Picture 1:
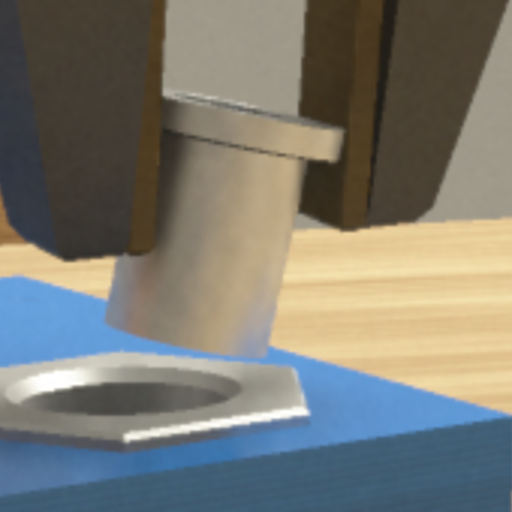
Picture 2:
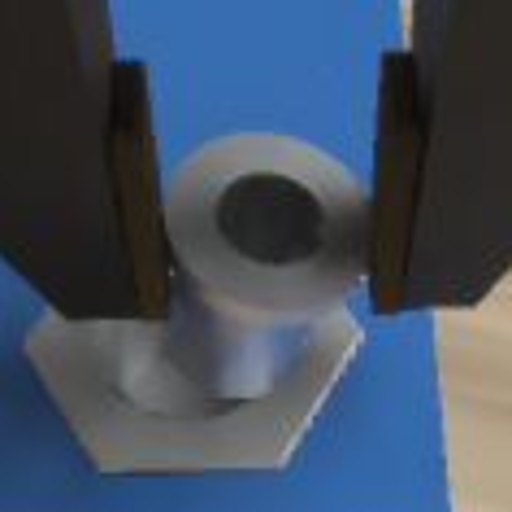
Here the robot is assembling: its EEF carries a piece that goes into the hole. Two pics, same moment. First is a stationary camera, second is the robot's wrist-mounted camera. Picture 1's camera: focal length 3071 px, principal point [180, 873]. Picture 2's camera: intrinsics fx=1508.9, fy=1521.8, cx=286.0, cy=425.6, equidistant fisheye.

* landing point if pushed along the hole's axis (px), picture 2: [233, 360]
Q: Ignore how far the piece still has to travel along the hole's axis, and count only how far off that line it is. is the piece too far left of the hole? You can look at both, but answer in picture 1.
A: no
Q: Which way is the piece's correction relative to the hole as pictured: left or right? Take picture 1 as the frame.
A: Left
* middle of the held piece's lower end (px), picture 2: [232, 335]
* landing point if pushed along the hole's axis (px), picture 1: [186, 390]
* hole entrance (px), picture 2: [191, 335]
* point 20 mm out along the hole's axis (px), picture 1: [116, 99]
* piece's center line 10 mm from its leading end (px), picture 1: [214, 195]
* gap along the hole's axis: 4 mm
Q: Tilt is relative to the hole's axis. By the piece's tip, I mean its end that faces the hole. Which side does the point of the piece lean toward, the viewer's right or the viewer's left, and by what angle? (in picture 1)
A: The viewer's left, 13°
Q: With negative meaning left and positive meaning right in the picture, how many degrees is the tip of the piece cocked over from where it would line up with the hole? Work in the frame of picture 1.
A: -13°
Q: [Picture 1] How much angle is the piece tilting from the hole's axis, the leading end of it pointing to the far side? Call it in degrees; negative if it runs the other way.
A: -4
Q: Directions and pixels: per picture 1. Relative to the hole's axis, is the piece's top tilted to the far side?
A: yes
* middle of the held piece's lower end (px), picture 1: [185, 338]
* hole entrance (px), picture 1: [123, 390]
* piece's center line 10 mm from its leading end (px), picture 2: [255, 265]
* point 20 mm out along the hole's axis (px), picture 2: [173, 177]
